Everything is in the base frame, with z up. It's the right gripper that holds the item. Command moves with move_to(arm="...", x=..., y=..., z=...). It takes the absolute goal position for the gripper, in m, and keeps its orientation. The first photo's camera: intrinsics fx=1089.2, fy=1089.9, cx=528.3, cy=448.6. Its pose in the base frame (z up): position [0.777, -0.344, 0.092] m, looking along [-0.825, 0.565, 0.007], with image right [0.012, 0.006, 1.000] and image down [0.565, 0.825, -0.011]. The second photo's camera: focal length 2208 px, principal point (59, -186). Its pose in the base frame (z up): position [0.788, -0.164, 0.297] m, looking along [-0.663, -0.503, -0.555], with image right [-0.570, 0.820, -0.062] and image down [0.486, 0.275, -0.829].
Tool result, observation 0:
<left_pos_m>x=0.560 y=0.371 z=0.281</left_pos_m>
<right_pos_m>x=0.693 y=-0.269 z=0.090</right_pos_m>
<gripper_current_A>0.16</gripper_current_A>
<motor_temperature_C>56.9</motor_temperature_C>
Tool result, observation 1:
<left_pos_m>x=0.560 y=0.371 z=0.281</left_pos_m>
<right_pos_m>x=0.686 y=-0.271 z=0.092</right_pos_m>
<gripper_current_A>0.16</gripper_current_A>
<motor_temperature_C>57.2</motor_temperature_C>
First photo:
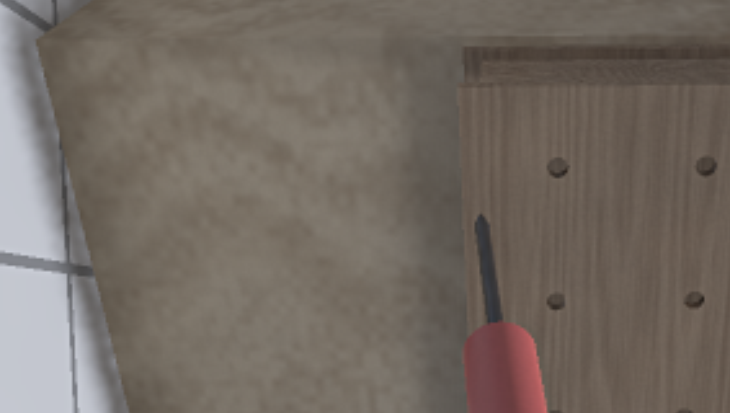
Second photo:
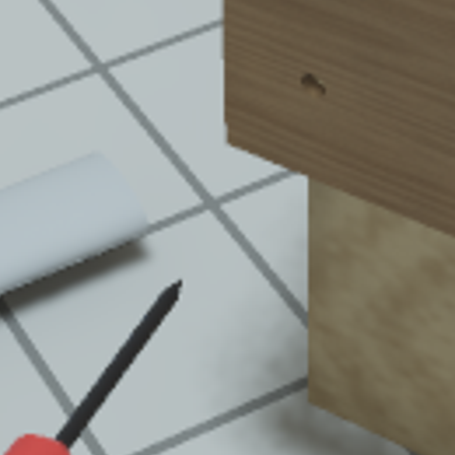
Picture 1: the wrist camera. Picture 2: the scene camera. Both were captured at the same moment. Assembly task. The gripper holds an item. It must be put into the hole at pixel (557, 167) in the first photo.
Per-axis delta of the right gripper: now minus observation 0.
x=-0.007 y=-0.002 z=0.002
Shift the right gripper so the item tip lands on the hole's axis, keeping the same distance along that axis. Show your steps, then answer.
Now at x=0.686 y=-0.271 z=0.092
Move by x=0.000 y=0.003 z=0.013
x: 0.686 + 0.000 = 0.686
y: -0.271 + 0.003 = -0.268
z: 0.092 + 0.013 = 0.105
Answer: move_to(arm="right", x=0.686, y=-0.268, z=0.105)
